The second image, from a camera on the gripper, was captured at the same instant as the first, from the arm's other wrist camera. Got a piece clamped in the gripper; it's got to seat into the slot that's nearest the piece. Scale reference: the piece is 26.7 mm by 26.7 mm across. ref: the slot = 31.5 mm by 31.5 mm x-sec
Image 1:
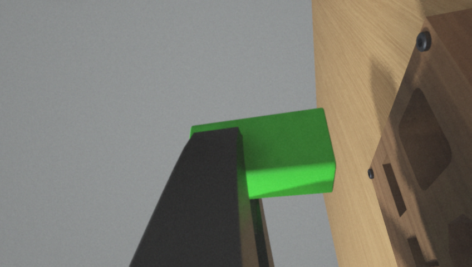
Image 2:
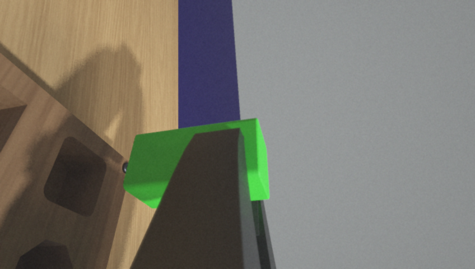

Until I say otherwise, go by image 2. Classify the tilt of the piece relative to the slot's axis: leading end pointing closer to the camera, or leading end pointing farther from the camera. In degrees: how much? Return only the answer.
0.1 deg farther

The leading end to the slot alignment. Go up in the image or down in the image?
up

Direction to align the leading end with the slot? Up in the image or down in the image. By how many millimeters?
1 mm up

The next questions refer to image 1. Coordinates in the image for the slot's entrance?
(420, 140)

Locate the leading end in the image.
(328, 150)

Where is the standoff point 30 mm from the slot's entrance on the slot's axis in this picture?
(338, 149)

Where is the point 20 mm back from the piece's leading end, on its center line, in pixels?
(278, 156)

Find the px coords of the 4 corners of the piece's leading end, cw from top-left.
(323, 106), (336, 164), (332, 192), (321, 140)

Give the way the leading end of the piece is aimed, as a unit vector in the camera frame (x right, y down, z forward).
[0.97, -0.13, -0.19]

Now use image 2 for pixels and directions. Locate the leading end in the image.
(144, 172)

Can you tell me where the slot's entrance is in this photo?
(79, 177)

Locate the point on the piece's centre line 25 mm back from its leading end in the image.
(196, 166)

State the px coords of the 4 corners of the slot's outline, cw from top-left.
(67, 132), (108, 163), (91, 219), (39, 196)

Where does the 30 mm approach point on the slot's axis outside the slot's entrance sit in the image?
(135, 171)

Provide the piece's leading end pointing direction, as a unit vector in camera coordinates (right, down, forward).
[-0.97, 0.13, 0.19]

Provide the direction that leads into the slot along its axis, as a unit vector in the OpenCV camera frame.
[-0.97, 0.13, 0.19]

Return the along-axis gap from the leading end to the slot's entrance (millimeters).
34

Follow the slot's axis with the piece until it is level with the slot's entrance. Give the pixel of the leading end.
(80, 179)

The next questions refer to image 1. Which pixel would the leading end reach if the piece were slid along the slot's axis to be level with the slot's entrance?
(421, 140)
